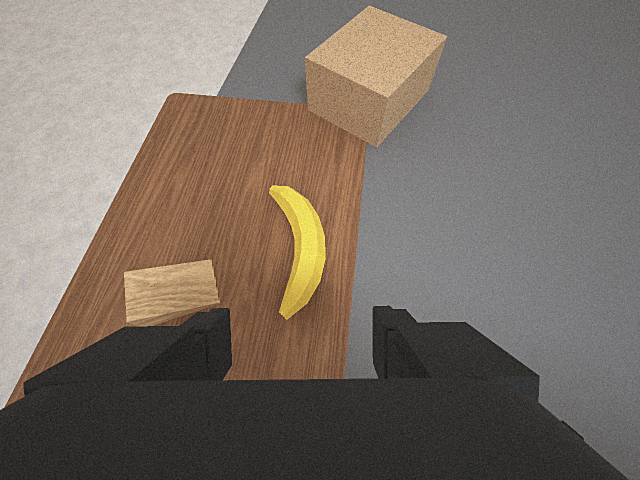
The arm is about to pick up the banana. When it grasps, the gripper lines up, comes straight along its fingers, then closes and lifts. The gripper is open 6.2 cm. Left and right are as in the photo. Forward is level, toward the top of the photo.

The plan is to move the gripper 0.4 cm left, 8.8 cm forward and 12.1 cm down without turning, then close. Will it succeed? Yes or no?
Yes

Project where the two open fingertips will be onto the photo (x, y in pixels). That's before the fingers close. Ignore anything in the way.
(276, 256) and (342, 255)

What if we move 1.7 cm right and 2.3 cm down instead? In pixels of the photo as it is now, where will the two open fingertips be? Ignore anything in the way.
(278, 343) and (400, 341)

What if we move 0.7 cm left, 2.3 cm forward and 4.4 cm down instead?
(245, 307) and (347, 306)
